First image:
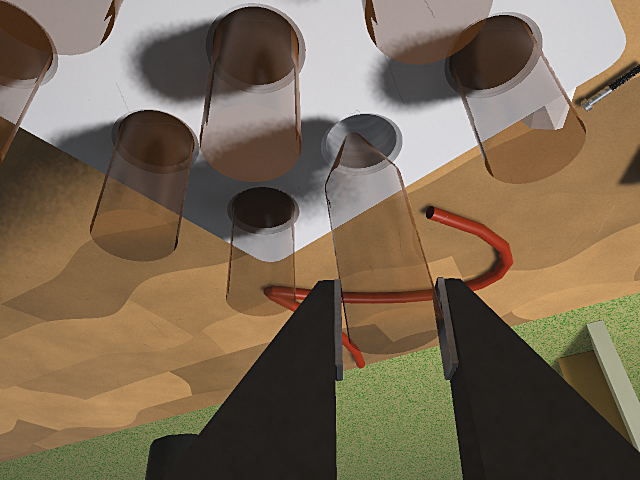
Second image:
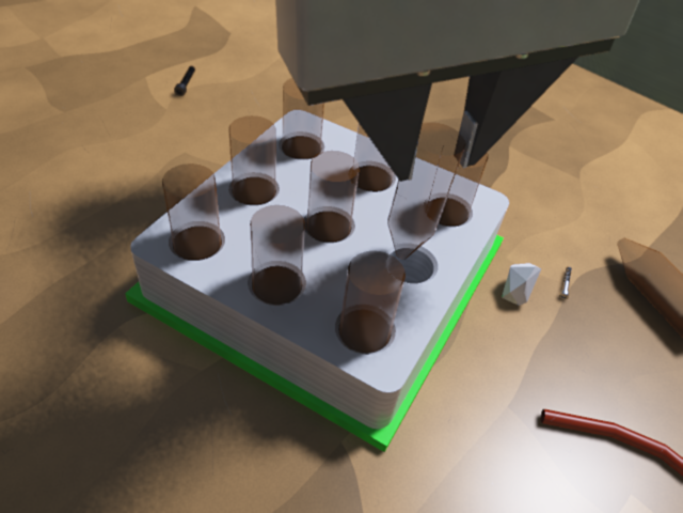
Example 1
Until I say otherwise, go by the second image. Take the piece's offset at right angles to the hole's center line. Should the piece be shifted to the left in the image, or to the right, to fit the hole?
It should be shifted to the right.

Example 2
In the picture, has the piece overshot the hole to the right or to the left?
It has overshot to the left.

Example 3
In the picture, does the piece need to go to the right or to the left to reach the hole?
It needs to go to the right.

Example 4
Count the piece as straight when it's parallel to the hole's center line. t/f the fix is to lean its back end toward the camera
true

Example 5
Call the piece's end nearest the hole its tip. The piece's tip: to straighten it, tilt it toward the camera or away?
Away, by 2°.

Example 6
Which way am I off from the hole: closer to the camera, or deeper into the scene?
Deeper into the scene.

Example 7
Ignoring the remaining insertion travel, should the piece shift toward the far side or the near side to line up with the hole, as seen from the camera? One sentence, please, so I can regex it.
It should shift toward the near side.

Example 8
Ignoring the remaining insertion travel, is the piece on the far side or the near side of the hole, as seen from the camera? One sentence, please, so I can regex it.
It is on the far side.

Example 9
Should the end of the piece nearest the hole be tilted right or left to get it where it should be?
right

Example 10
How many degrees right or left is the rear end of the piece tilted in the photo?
3° right.

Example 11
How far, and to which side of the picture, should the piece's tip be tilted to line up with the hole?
3° to the right
